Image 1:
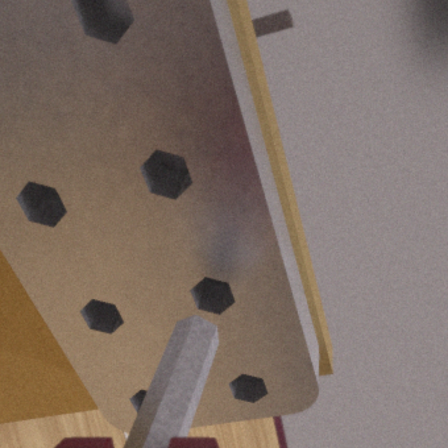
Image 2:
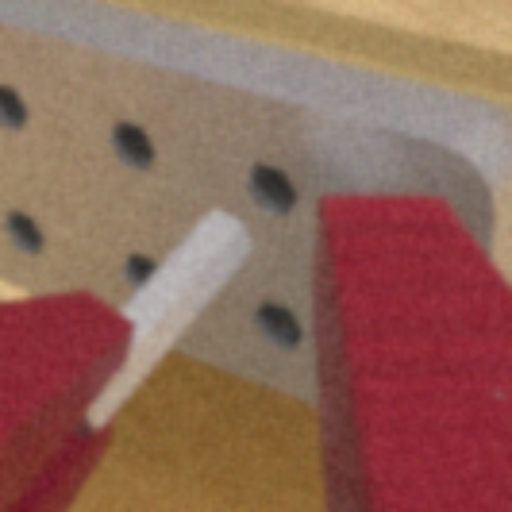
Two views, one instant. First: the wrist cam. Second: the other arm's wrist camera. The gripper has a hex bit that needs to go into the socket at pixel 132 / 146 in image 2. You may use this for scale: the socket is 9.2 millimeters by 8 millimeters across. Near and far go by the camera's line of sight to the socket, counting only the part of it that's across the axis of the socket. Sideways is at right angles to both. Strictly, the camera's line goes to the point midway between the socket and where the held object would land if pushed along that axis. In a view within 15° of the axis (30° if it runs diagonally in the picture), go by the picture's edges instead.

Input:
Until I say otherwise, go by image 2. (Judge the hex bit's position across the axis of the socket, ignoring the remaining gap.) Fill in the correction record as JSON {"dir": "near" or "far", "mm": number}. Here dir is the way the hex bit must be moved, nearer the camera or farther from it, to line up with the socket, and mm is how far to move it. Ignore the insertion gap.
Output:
{"dir": "far", "mm": 17.2}
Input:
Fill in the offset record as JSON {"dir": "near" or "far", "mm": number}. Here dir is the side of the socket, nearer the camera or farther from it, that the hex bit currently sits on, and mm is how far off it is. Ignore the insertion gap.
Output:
{"dir": "near", "mm": 17.2}
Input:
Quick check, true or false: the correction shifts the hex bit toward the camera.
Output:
False
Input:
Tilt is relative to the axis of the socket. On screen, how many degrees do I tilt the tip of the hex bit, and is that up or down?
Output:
6.5°, down
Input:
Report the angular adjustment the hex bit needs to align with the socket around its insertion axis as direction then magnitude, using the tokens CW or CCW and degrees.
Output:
CCW 14.9
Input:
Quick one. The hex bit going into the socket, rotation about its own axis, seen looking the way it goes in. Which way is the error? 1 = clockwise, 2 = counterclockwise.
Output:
1
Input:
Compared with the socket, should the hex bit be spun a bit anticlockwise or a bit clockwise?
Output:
anticlockwise
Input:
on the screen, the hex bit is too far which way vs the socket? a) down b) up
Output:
a
